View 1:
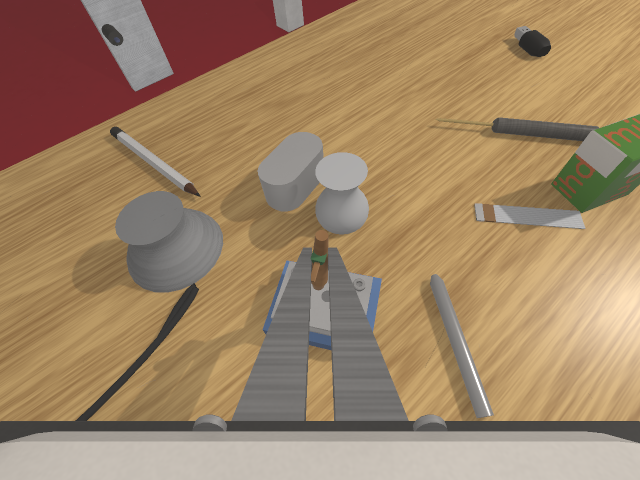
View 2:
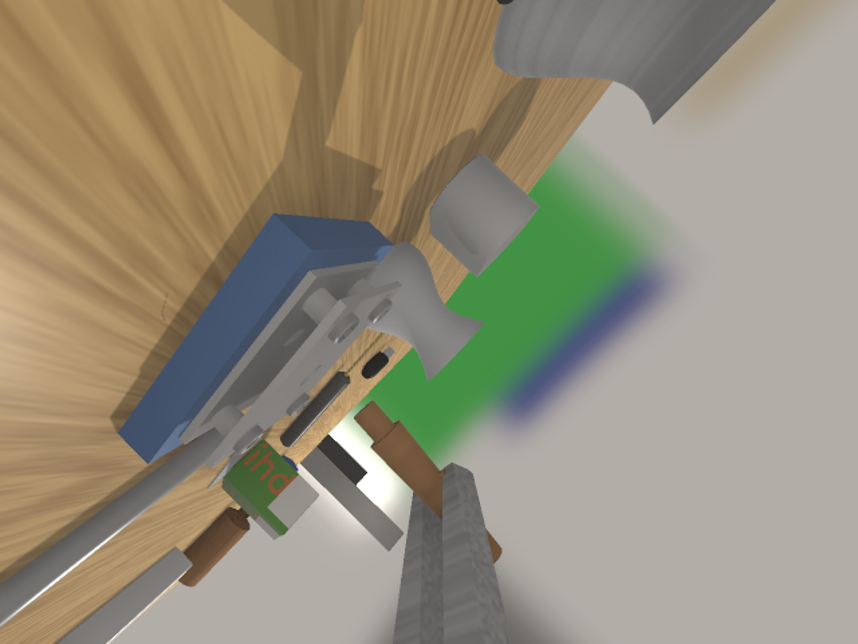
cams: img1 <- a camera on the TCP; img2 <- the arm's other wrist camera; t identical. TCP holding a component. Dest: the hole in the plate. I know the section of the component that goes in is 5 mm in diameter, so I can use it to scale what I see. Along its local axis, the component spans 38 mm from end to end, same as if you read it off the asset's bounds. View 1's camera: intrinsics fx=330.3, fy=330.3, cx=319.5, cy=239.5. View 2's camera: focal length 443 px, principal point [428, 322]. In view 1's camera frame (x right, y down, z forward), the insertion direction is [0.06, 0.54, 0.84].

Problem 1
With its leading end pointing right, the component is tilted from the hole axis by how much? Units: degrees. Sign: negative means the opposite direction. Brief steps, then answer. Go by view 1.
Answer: Leading end at [318, 285]
30 mm back along its center line: [320, 248]
If it were straight, that would be at [312, 247]
The difference has a component of 8.5 px right
At about 2.9 px/mm, that's 8.5 / 2.9 = 2.9 mm
Its tail end leans asin(2.9 / 30) = 6° that way, so its leading end points left
Final answer: -6

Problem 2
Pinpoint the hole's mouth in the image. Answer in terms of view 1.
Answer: [327, 296]

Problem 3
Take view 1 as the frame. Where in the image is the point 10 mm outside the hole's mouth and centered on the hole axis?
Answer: [326, 286]

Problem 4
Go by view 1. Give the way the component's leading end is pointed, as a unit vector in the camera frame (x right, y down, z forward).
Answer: [-0.03, 0.54, 0.84]

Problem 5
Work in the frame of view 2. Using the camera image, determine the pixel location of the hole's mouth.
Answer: [310, 375]

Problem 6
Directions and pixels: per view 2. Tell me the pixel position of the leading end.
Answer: [363, 408]

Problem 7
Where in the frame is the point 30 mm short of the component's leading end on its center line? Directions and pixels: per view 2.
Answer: [466, 525]

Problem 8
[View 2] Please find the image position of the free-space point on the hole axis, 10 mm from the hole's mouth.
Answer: [347, 410]

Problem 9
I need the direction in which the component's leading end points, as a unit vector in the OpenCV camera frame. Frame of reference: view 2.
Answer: [-0.66, -0.75, -0.01]

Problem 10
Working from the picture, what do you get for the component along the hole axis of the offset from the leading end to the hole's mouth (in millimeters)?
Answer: 12.1 mm

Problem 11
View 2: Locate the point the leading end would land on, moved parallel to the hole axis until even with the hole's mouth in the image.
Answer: [318, 365]

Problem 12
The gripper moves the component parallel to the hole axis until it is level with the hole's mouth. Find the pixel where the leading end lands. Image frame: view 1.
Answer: [320, 296]

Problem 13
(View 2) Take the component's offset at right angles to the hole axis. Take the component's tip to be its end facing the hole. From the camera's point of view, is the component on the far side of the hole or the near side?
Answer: The near side
